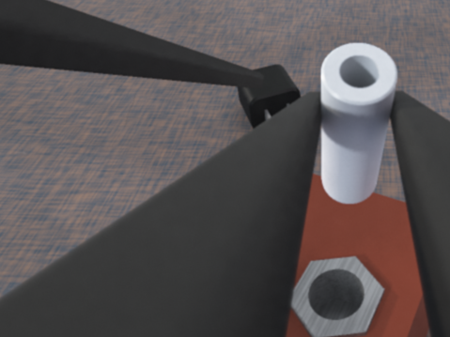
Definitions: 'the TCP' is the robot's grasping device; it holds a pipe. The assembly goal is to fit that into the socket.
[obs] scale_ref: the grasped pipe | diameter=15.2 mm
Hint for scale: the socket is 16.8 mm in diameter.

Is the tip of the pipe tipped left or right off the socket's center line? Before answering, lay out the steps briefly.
Tip at [349, 177]
30 mm back along its center line: [354, 121]
If it were straight, that would be at [347, 87]
The difference has a component of 5.1 px right
At about 4.24 px/mm, that's 5.1 / 4.24 = 1.2 mm
Its back end leans asin(1.2 / 30) = 2° that way, so its tip points left
So: left

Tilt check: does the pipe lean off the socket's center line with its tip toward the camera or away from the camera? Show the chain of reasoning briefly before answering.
If it were straight, the pipe would be seen about 46° from end-on
It's seen about 25° from end-on
Its back end leans 46 - 25 = 21° toward the camera, so its tip points away from the camera
So: away

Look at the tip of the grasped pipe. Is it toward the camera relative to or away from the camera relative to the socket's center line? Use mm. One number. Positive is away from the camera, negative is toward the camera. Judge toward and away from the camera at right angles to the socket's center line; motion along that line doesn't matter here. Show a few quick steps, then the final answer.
Tip at [349, 177], socket at [336, 293]
Gap along the axis ≈ 38.4 mm
Pushed straight in, it lands at [351, 266]
Its miss has a component of 25.6 px away from the camera
Scale that way ≈ 2.88 px/mm
Offset = 25.6 / 2.88 = 8.9 mm
So: +8.9

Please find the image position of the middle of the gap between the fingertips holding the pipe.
[355, 101]
